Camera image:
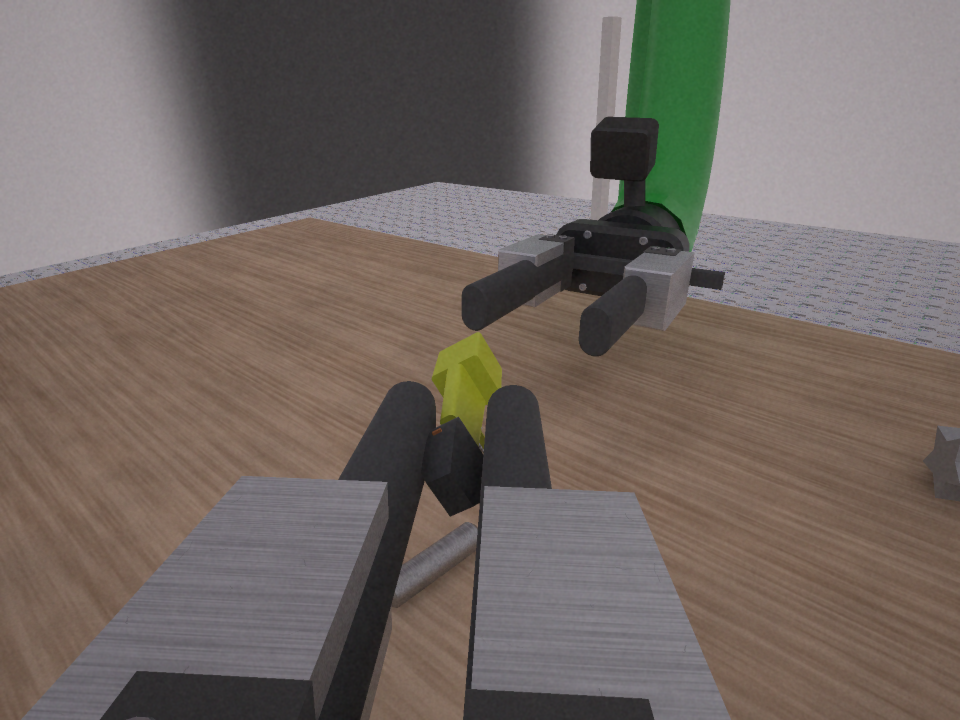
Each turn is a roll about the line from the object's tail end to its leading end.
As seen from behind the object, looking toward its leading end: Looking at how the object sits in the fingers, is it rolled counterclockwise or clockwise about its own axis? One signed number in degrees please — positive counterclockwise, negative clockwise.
31
